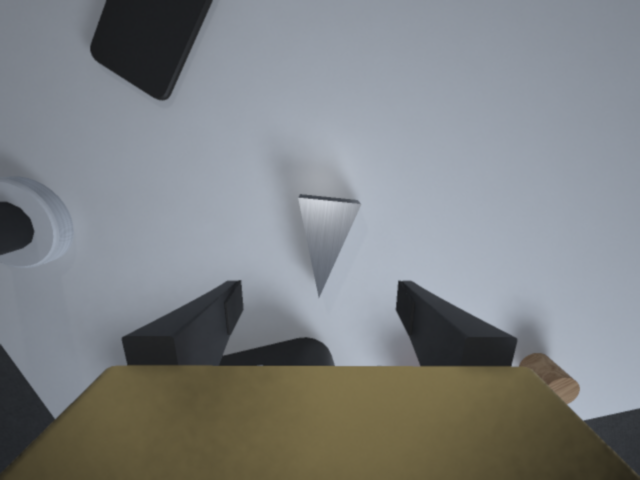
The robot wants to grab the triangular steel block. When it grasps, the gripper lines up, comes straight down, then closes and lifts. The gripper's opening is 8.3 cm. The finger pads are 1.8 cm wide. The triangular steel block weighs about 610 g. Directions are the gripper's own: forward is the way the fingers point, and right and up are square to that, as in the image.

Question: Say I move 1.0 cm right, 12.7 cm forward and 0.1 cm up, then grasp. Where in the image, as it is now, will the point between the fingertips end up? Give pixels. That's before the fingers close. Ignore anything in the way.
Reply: [330, 233]

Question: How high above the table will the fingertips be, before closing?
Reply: 1.9 cm

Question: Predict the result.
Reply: It's held firmly, and lifts cleanly.
